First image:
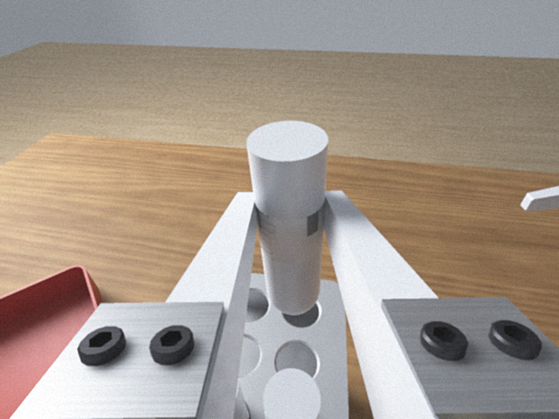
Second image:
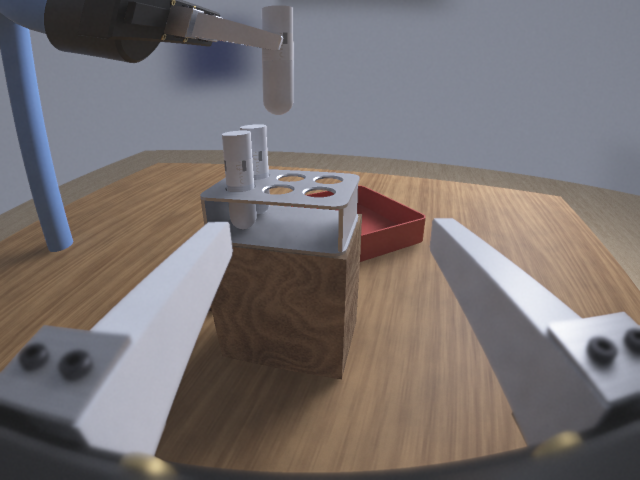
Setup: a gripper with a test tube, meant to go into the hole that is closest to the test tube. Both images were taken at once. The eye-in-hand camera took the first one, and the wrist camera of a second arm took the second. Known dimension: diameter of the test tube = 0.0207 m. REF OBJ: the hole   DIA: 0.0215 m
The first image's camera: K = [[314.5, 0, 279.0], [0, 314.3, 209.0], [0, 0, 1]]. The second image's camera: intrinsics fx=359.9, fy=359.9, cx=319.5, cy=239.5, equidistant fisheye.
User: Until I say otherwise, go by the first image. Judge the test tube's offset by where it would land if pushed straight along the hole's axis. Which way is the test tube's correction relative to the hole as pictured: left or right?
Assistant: Right
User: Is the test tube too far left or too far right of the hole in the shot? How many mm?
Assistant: Left, 2.3 mm
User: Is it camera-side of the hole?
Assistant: No.
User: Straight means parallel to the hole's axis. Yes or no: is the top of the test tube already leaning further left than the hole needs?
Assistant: yes
